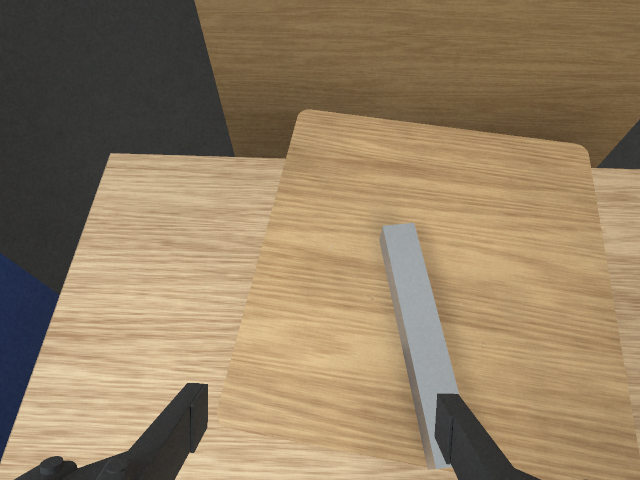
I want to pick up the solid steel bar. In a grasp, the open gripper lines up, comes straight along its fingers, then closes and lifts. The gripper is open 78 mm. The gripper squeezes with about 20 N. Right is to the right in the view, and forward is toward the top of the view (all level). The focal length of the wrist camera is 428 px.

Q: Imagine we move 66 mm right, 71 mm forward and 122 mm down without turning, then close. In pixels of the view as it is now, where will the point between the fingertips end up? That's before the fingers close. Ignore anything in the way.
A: [418, 322]

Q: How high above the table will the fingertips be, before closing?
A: 11 mm

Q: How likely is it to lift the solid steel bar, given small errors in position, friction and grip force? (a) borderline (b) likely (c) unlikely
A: b
